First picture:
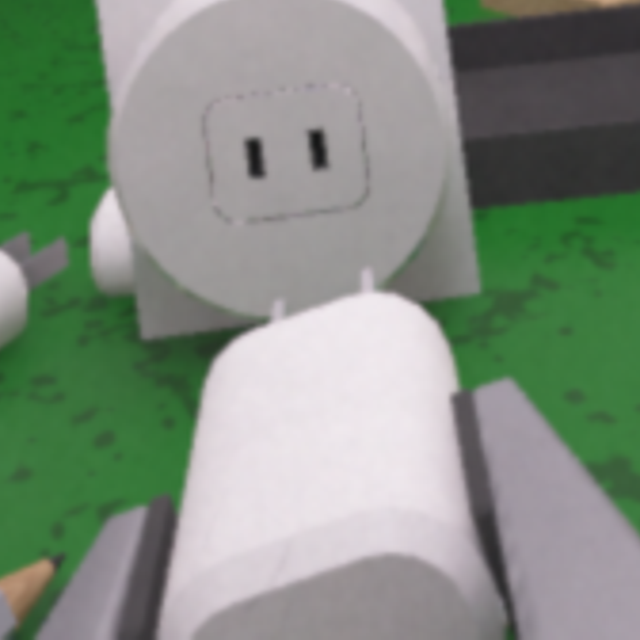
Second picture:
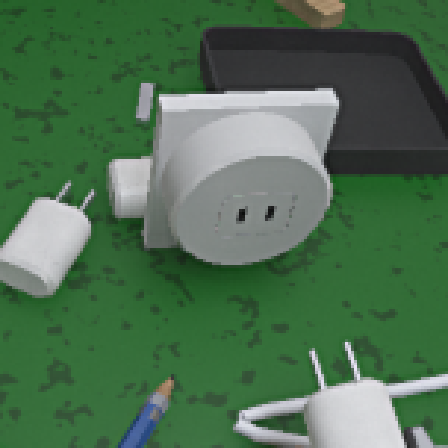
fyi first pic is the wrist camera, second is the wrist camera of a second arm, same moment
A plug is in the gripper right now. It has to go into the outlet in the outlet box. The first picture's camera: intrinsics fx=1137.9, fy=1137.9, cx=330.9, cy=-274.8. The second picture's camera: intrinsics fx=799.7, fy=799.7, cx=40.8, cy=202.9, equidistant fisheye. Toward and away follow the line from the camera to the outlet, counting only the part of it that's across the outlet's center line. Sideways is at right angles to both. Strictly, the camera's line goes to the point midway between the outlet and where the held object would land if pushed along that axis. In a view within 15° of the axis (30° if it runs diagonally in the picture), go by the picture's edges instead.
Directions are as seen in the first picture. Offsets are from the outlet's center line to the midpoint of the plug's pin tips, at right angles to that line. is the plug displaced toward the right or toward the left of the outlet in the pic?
toward the right

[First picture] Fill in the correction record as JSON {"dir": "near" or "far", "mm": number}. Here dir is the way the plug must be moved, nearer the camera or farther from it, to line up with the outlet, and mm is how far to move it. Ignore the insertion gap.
{"dir": "far", "mm": 6}

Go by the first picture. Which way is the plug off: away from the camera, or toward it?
toward

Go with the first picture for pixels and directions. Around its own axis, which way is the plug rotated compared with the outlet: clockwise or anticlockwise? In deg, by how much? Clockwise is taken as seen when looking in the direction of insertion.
Anticlockwise, 12 degrees

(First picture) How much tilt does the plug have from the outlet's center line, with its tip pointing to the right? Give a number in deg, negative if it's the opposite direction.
0

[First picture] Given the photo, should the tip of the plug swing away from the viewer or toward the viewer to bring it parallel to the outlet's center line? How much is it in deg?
0 degrees

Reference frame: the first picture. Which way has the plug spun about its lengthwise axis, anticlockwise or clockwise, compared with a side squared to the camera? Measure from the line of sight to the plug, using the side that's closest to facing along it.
Anticlockwise
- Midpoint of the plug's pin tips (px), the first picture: (330, 305)
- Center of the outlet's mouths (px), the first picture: (286, 153)
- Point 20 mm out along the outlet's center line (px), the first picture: (283, 194)
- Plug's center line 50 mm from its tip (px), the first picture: (330, 577)
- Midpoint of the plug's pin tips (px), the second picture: (328, 349)
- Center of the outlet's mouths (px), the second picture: (255, 214)
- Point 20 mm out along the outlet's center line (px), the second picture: (268, 251)
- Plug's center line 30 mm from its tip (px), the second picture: (351, 422)
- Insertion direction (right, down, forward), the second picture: [-0.07, -0.72, 0.69]
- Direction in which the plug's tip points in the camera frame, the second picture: [-0.07, -0.72, 0.69]
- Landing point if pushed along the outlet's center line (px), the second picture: (278, 206)
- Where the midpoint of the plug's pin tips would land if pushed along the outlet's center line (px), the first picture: (328, 126)
